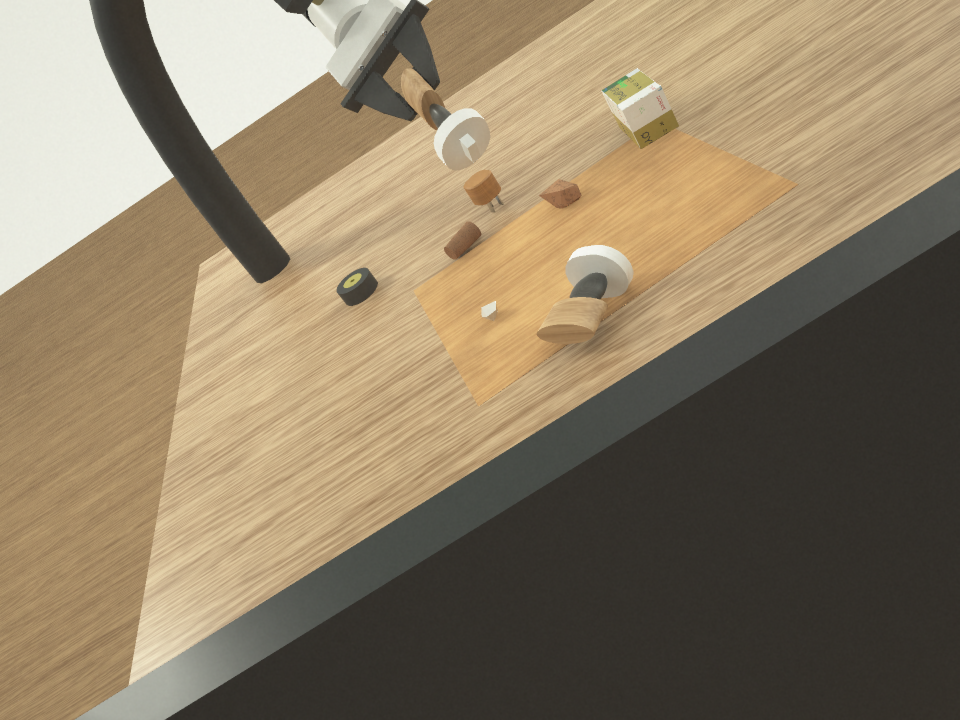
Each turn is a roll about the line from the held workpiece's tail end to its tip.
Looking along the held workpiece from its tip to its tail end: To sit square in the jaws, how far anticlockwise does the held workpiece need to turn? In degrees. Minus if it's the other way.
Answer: 27
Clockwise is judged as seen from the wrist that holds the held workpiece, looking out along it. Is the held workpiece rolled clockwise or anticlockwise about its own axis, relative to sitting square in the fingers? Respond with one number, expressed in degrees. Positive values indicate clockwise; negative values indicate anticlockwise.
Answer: -27
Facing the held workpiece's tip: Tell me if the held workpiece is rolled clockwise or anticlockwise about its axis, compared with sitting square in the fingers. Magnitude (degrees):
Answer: 27° clockwise
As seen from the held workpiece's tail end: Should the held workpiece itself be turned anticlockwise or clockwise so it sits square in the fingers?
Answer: Clockwise
